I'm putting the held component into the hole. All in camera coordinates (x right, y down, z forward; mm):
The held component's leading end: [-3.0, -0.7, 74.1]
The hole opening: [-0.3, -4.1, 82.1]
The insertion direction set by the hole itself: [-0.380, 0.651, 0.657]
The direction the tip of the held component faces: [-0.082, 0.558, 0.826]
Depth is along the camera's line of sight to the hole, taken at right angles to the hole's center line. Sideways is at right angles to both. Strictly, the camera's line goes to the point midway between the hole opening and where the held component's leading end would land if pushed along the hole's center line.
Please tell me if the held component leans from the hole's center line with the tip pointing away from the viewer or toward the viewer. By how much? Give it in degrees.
away, 16.0 degrees
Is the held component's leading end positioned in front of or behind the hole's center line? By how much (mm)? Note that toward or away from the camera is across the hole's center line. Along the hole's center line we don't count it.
in front, 9 mm
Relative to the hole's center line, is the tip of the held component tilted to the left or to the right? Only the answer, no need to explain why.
right
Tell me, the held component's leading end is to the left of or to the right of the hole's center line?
left
